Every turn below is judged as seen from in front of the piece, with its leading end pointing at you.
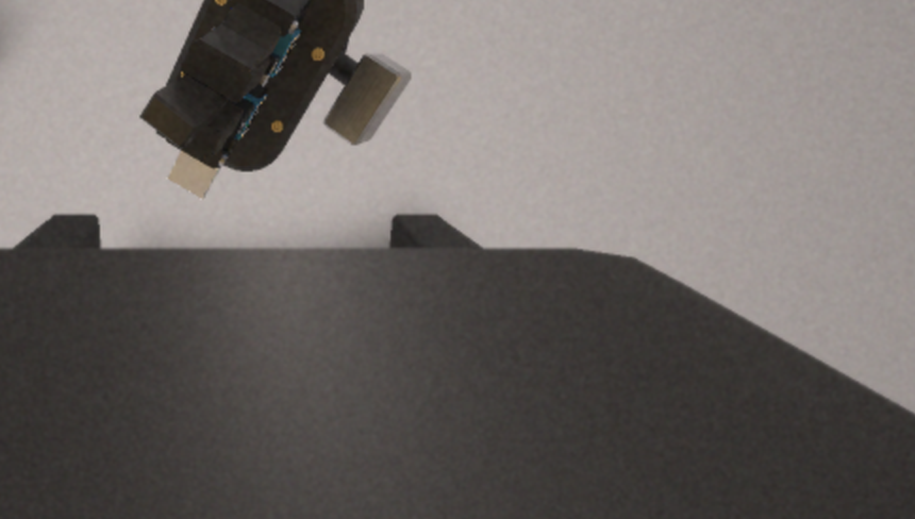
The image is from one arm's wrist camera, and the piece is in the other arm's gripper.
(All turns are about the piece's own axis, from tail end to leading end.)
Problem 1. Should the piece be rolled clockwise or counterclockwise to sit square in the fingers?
Counterclockwise
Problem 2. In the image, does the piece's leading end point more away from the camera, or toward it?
Toward
